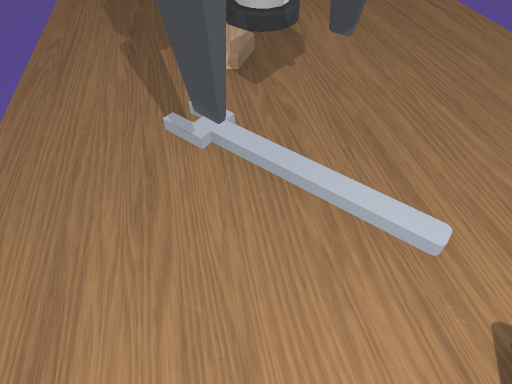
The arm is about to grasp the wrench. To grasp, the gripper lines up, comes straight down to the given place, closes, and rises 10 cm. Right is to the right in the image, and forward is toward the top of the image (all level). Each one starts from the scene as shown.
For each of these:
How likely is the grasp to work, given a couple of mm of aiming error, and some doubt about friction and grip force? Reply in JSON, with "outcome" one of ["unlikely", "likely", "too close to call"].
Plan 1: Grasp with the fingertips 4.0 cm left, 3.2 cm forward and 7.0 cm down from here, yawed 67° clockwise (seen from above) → {"outcome": "too close to call"}
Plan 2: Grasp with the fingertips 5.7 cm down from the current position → {"outcome": "unlikely"}
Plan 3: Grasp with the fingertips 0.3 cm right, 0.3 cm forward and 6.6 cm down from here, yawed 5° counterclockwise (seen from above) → {"outcome": "likely"}
